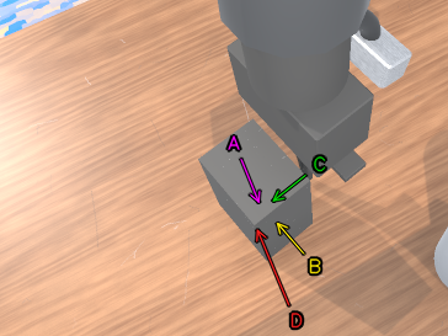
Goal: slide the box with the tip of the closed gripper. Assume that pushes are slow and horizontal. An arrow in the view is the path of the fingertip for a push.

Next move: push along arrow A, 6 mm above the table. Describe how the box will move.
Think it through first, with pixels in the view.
The push goes from (241, 159) to (258, 201).
In the view, it goes mostly down.
The center of mass is at (260, 193). Projected to the push's height, it's at (265, 211).
The push's line passes through the center of mass.
Pushing down, through the center of mass, slides it with almost no turn.
Answer: It slides along with almost no turn.
